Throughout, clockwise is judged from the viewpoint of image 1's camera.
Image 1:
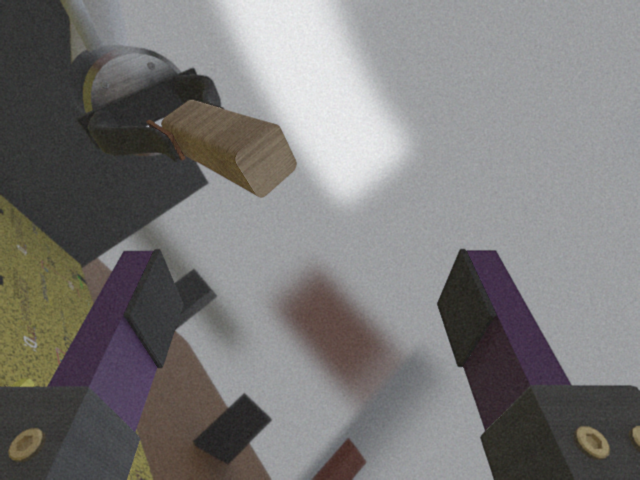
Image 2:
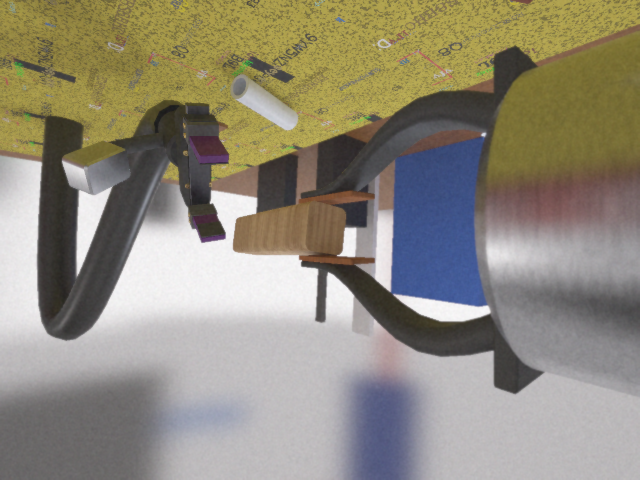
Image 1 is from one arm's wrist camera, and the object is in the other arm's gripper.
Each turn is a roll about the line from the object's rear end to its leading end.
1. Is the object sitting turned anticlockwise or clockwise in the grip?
anticlockwise
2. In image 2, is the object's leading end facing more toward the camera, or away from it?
away
